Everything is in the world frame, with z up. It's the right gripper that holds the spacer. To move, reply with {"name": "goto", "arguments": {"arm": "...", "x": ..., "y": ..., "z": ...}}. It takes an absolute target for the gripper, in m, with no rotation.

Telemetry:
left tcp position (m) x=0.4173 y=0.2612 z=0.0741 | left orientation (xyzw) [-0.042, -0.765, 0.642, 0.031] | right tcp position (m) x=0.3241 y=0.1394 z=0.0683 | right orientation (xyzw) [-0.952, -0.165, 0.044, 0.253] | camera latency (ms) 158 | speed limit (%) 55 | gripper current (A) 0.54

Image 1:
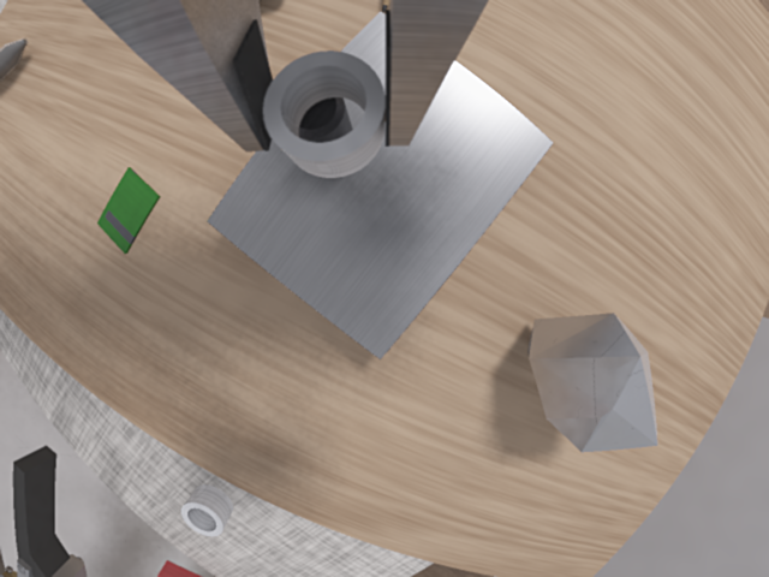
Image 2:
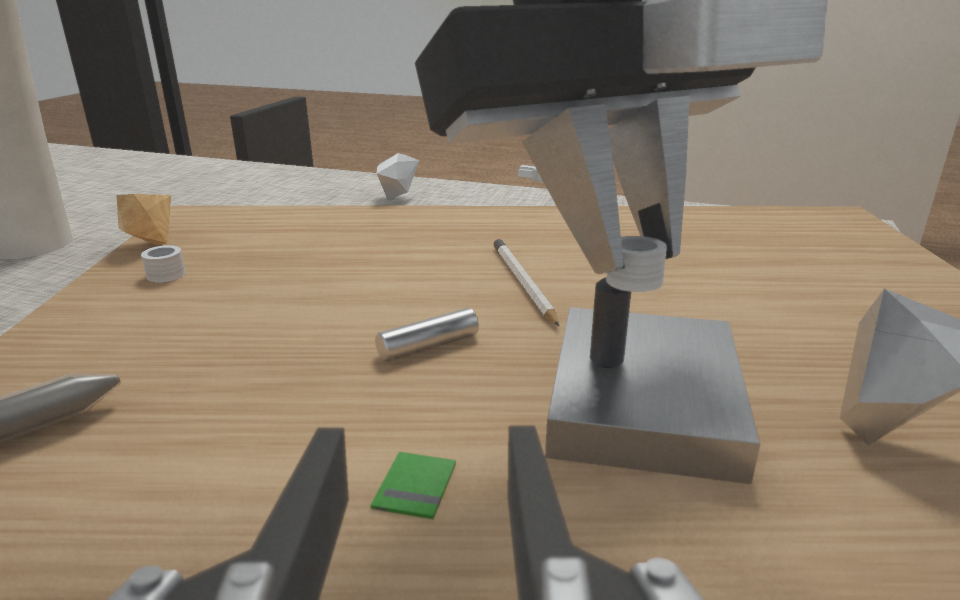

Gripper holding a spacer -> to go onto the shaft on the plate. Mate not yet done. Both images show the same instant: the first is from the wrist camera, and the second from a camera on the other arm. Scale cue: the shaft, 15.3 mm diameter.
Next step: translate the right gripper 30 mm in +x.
{"name": "goto", "arguments": {"arm": "right", "x": 0.3541, "y": 0.1394, "z": 0.0683}}
